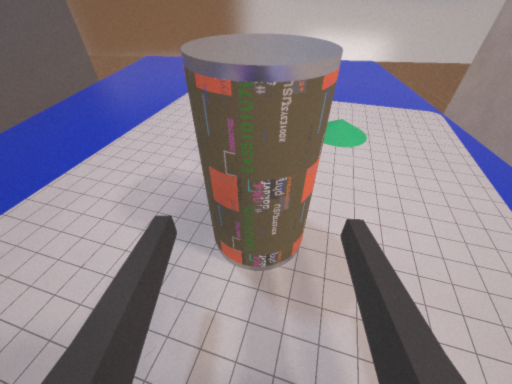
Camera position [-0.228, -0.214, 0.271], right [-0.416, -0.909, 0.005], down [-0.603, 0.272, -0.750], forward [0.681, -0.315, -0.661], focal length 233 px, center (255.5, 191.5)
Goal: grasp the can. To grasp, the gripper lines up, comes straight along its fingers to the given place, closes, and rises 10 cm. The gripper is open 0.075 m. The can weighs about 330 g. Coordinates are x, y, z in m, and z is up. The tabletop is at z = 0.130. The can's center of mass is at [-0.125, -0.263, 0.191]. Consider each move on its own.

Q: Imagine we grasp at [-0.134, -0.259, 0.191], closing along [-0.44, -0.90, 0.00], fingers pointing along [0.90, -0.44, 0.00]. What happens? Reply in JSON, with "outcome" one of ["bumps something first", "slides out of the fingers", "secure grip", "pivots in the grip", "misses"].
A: {"outcome": "secure grip"}

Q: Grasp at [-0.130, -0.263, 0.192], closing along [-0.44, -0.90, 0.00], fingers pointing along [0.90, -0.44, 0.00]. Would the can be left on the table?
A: No.
